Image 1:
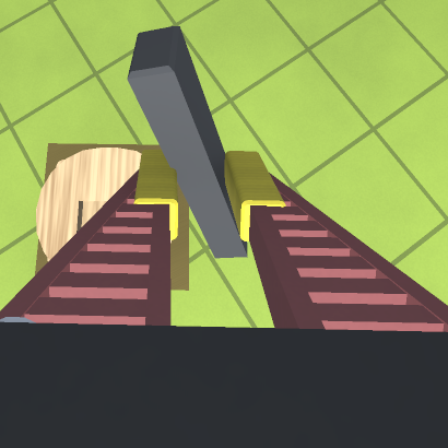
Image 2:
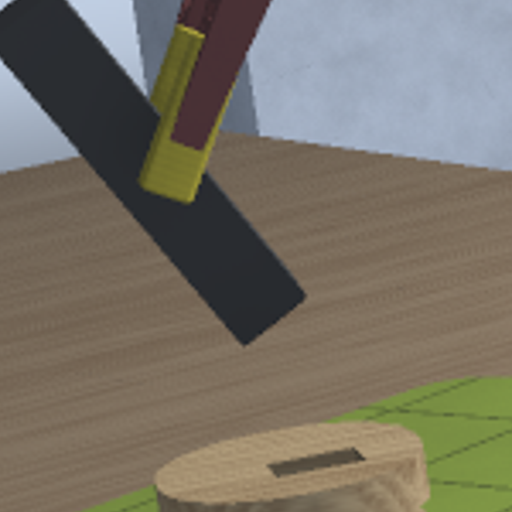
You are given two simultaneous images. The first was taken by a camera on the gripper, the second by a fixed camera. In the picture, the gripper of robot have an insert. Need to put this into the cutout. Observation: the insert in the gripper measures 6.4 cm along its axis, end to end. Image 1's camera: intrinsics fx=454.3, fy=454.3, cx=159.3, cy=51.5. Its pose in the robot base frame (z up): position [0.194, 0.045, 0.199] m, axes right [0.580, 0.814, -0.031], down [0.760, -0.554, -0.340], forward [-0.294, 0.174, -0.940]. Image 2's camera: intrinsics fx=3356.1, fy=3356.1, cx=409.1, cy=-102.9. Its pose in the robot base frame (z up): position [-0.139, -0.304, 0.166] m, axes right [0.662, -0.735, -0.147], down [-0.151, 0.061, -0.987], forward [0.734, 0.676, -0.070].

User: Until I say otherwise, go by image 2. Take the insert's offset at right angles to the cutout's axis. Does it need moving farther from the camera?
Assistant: No.
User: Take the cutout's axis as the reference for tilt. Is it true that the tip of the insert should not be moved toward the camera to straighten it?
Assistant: No
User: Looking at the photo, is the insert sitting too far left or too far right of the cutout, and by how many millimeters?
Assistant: Too far left, 3 mm
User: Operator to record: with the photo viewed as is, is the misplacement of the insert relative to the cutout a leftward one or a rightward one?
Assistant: Leftward
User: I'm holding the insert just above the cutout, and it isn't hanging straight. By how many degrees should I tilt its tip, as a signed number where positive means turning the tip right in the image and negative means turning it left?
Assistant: -26.6°
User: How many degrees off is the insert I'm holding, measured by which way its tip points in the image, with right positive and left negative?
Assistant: 26.6°
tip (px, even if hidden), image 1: (231, 235)
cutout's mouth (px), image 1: (92, 223)
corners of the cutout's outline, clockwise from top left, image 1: (78, 200), (108, 201), (105, 248), (75, 247)
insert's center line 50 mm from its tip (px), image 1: (176, 104)
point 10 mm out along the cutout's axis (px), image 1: (85, 224)
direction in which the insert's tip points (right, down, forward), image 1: [0.30, 0.74, 0.60]
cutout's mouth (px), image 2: (316, 462)
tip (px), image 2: (270, 313)
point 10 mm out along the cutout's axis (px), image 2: (305, 391)
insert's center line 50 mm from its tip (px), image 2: (76, 79)
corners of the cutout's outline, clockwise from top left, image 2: (266, 464), (354, 447), (366, 460), (276, 477)
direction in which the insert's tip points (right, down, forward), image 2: [0.54, 0.72, 0.43]
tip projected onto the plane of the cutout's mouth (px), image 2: (285, 407)
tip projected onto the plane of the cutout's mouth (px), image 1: (225, 233)
